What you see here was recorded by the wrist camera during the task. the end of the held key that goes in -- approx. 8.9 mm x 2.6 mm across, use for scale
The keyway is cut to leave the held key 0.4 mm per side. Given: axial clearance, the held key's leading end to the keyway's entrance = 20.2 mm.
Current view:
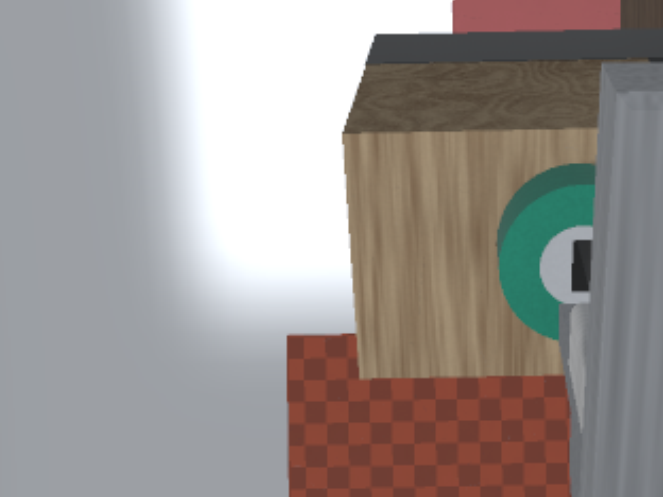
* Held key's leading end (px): [566, 311]
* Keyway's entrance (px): [581, 266]
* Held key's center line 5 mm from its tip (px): [569, 323]
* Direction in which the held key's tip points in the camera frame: [0.00, -0.51, 0.86]
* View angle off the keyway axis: 21°
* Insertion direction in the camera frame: [0.00, -0.51, 0.86]
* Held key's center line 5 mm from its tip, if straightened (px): [569, 323]
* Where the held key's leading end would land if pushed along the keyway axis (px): [557, 268]
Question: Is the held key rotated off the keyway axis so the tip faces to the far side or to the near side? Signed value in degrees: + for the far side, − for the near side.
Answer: 0
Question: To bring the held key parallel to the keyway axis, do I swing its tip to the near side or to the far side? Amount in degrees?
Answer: 0°
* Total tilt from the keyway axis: 0°
